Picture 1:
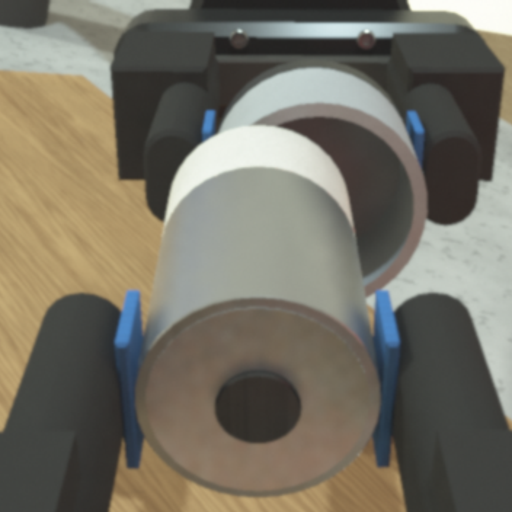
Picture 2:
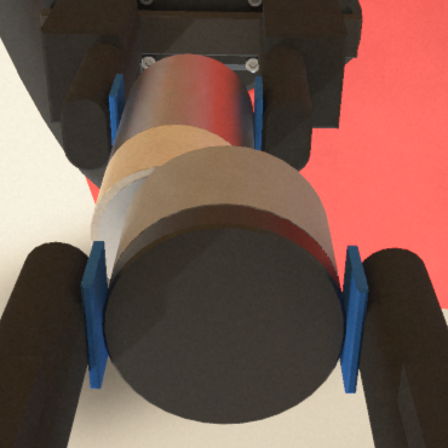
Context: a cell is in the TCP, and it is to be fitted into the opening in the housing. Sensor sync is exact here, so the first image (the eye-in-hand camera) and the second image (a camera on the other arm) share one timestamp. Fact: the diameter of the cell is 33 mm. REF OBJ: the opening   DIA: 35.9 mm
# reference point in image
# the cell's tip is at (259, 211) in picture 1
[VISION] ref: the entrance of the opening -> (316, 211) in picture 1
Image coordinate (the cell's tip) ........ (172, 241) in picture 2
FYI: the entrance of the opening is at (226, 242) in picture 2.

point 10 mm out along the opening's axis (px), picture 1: (319, 233)
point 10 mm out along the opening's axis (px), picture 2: (226, 218)
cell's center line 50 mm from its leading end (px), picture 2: (187, 134)
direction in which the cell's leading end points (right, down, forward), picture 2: [-0.02, 0.58, -0.82]
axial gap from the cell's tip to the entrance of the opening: 0.9 mm
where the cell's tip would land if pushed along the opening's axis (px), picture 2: (172, 243)
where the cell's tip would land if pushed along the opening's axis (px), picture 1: (259, 209)
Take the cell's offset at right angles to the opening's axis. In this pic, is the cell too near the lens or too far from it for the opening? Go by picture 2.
Too far
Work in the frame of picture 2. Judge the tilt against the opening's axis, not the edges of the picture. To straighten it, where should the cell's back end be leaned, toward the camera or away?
It should be leaned away from the camera.
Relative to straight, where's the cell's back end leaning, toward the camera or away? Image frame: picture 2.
It's leaning toward the camera.
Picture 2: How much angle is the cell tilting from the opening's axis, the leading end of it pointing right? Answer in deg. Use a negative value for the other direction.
0
